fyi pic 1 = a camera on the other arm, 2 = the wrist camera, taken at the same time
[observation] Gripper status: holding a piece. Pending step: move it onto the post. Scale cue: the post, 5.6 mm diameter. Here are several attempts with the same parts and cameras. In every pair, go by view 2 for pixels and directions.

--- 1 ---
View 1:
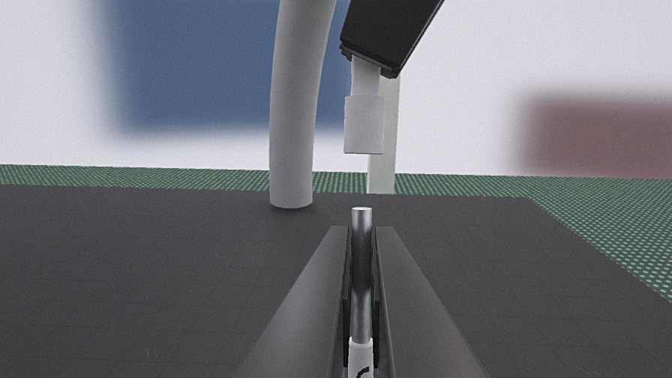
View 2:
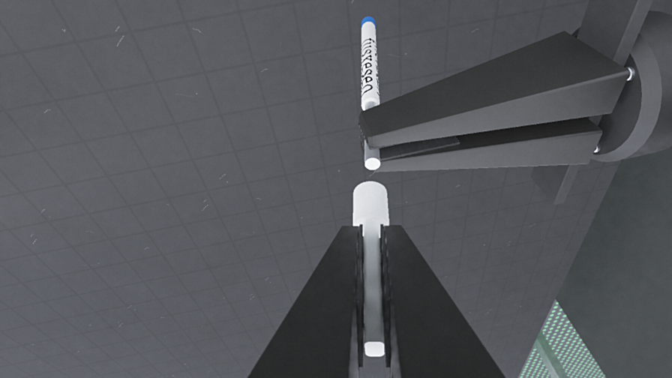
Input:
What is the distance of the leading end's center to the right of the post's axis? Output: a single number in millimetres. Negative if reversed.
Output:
-1
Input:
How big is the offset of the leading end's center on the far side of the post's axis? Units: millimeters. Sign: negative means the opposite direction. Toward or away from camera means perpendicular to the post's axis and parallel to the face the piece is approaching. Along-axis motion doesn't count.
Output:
0
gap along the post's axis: 16 mm

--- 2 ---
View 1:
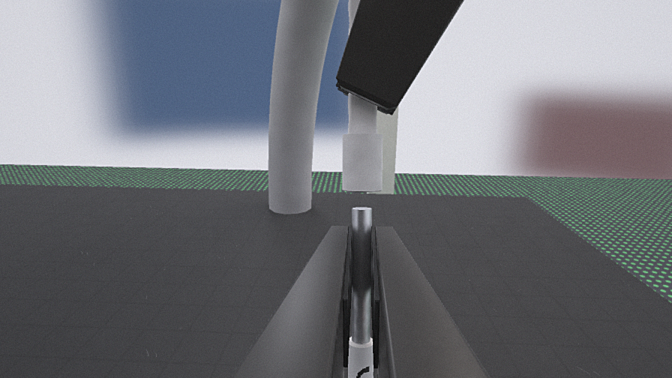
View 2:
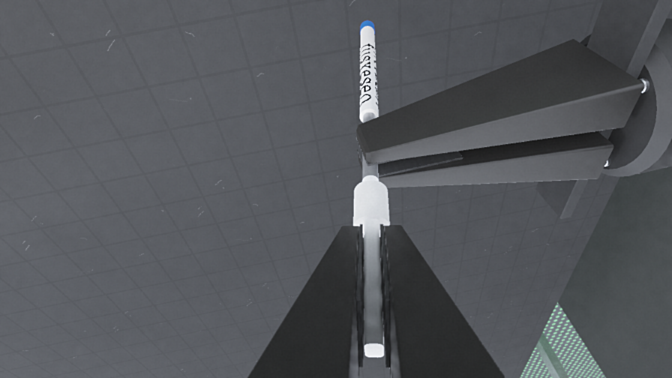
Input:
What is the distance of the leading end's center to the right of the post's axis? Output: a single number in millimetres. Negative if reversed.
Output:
0
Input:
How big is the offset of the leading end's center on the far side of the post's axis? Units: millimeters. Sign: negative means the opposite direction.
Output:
0
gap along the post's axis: 5 mm

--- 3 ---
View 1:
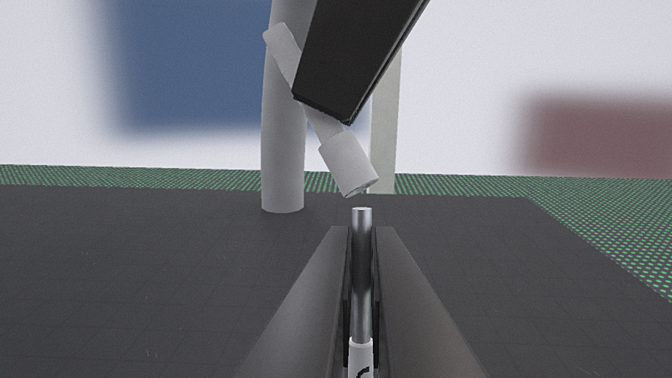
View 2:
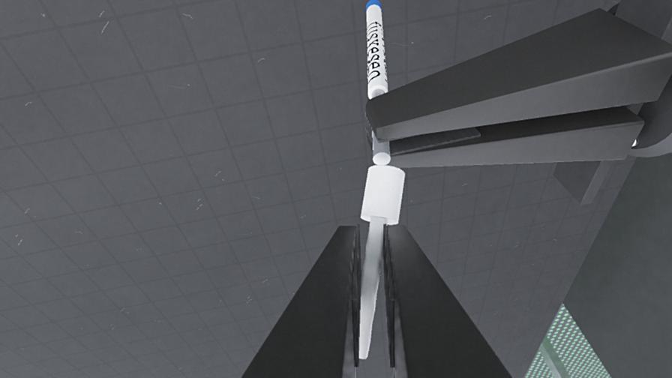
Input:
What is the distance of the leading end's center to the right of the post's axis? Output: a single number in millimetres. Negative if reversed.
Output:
1
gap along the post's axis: 6 mm

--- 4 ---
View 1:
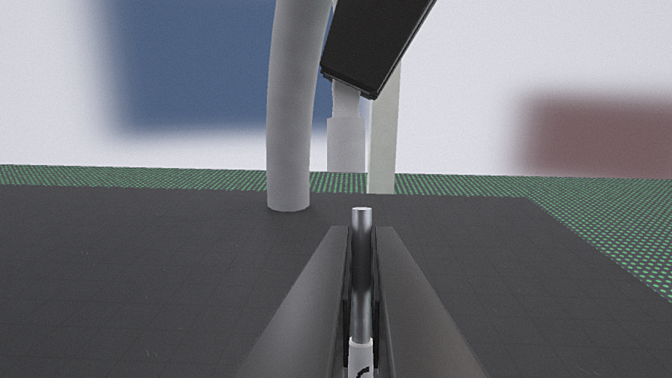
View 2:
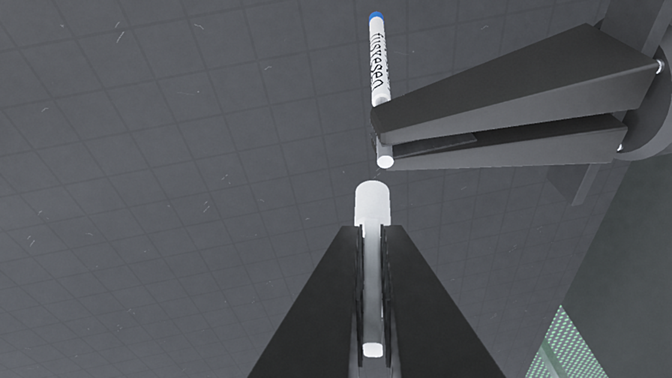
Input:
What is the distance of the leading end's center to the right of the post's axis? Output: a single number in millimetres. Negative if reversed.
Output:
-5
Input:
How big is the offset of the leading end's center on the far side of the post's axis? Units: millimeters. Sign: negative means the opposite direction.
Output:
5
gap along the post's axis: 10 mm

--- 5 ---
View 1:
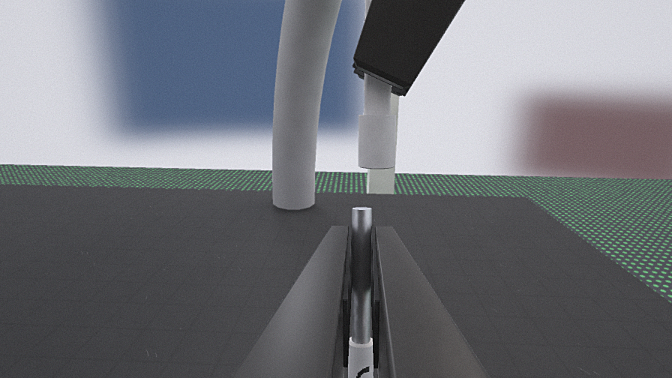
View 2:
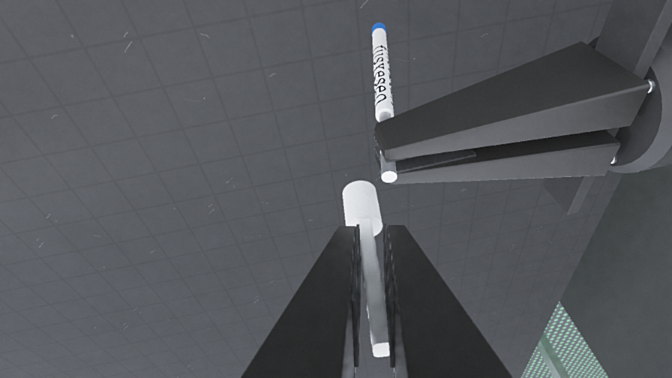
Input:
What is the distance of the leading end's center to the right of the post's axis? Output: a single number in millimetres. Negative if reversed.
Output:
-11
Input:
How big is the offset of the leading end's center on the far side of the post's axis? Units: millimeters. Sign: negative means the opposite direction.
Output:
-4
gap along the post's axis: 12 mm
